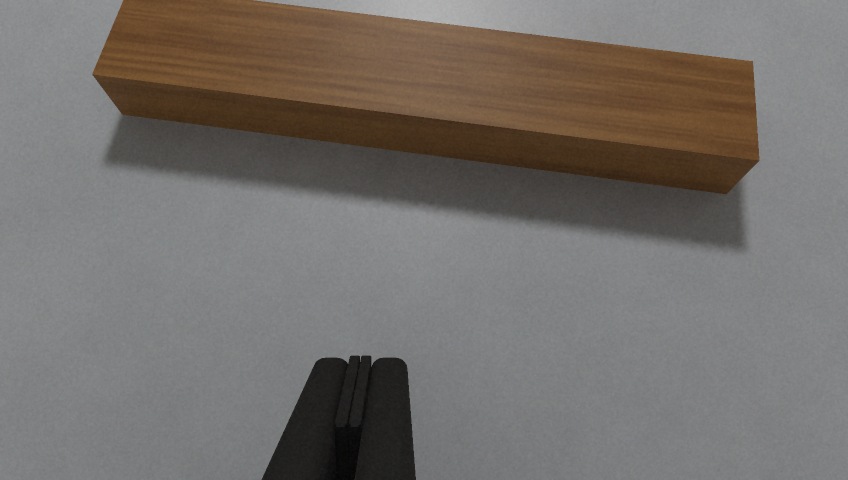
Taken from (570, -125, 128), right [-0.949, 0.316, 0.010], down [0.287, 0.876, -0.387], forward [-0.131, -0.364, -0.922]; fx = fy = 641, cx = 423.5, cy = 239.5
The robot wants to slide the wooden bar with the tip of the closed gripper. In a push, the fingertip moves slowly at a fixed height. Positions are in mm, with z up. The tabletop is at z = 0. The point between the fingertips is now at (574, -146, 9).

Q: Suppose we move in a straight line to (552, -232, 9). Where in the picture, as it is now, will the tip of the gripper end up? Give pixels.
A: (348, 16)

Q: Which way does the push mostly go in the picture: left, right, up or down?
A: up

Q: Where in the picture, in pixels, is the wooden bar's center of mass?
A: (425, 88)

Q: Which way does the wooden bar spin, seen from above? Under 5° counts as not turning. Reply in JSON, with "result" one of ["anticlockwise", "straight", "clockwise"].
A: {"result": "clockwise"}
